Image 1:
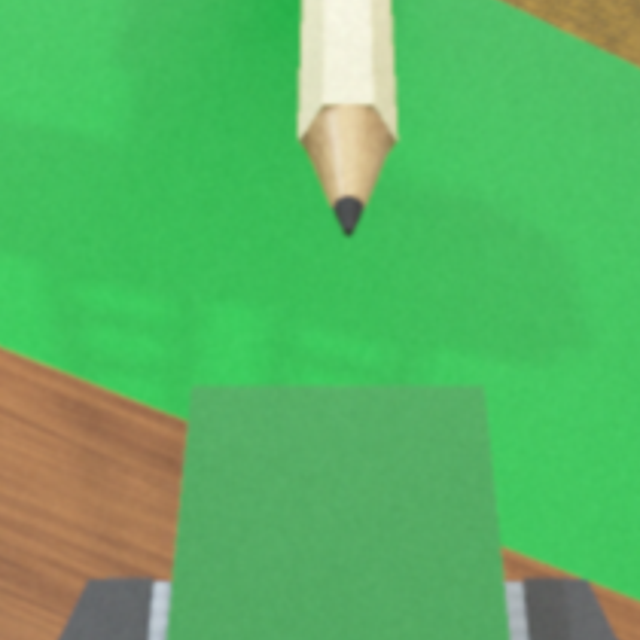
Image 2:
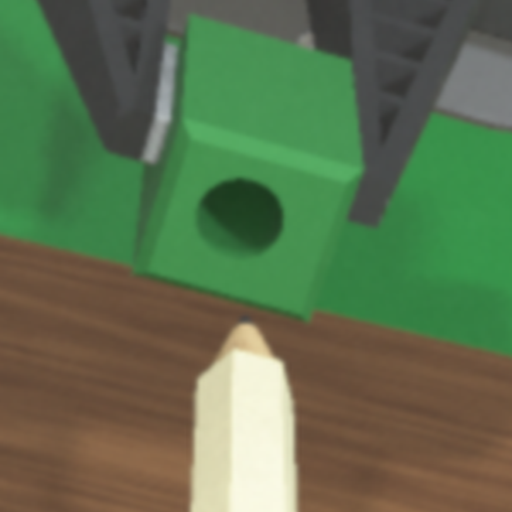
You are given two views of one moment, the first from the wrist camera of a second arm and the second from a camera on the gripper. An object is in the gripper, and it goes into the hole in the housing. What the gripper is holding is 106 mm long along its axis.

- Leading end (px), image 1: (348, 232)
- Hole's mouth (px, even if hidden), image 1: (351, 473)
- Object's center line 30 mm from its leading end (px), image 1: (347, 60)
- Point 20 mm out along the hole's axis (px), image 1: (350, 308)
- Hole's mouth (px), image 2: (239, 218)
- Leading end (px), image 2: (245, 319)
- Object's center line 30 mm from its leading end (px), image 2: (244, 475)
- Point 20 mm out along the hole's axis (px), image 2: (239, 299)
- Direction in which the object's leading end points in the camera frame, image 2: [0.00, -0.38, 0.93]
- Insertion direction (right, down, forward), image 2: [0.00, -0.38, 0.93]
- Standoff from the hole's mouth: 28.2 mm
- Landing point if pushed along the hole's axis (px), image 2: (245, 203)
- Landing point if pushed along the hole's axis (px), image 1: (350, 452)
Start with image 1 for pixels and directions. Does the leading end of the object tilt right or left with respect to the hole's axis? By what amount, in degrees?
0°
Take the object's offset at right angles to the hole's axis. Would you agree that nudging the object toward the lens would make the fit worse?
Yes
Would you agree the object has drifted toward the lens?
Yes
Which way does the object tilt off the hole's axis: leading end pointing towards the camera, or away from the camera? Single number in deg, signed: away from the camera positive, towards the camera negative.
0
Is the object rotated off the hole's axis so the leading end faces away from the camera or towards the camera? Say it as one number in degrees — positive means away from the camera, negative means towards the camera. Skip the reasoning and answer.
0
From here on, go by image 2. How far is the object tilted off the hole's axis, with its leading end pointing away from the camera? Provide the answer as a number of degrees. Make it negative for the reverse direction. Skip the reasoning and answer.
0
